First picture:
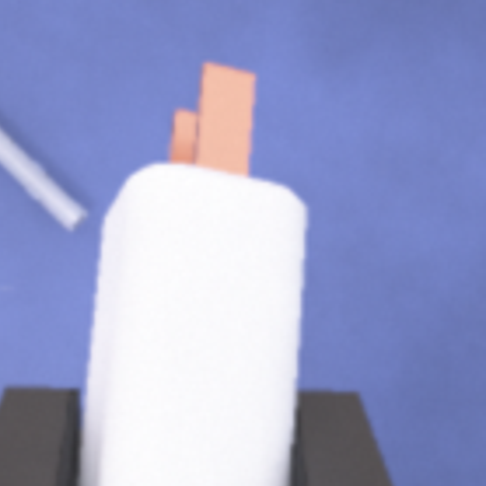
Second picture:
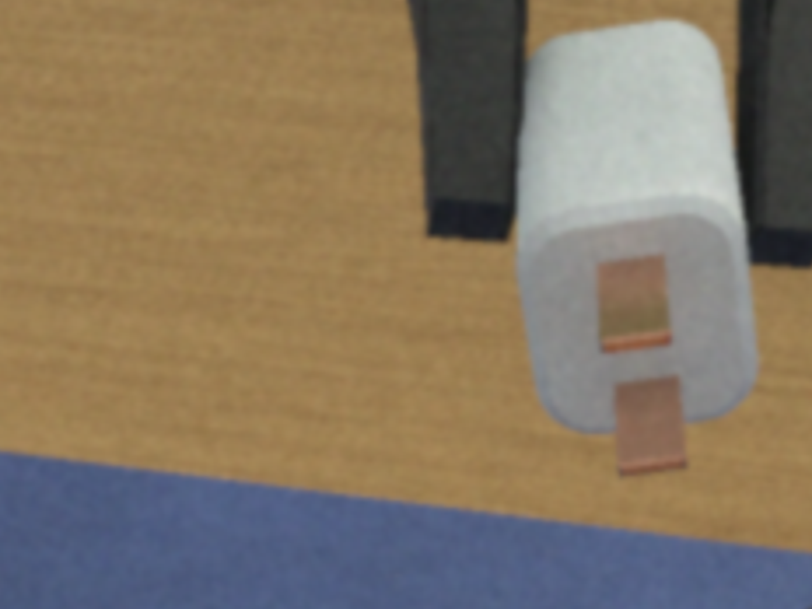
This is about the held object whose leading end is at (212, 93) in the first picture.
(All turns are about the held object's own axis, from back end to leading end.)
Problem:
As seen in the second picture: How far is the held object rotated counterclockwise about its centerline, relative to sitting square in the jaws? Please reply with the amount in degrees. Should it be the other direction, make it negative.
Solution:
16
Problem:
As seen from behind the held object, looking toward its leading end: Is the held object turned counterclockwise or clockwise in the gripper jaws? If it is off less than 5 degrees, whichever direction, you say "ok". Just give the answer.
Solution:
Clockwise
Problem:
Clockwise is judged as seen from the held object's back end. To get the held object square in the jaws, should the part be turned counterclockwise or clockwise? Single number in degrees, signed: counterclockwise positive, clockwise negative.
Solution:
16
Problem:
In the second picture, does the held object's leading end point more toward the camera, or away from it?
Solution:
Toward
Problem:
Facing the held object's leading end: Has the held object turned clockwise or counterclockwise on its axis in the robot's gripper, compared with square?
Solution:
Counterclockwise
